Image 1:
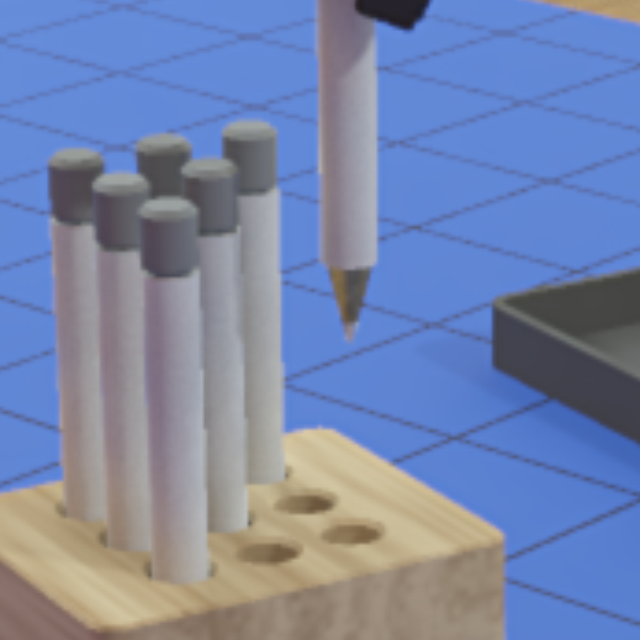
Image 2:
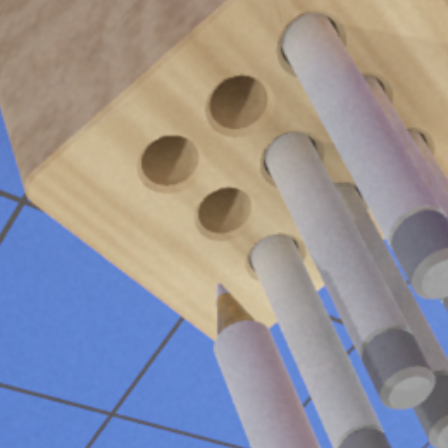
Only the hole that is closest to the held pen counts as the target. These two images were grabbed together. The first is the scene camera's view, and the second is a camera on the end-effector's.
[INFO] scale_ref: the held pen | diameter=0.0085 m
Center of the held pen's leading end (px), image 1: (350, 341)
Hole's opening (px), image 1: (350, 530)
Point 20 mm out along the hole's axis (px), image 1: (348, 406)
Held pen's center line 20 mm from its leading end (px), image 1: (348, 211)
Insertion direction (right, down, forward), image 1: [-0.01, 0.89, 0.45]
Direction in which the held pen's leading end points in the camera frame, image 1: [-0.01, 0.89, 0.45]
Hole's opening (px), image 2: (171, 164)
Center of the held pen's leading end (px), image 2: (219, 285)
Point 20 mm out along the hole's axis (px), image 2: (203, 242)
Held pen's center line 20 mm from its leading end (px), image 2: (257, 379)
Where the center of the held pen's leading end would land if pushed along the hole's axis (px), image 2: (169, 163)
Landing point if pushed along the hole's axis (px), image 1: (352, 531)
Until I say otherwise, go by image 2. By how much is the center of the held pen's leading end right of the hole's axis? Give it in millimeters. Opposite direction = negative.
-0.3
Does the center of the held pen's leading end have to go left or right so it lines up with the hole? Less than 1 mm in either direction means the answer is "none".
none
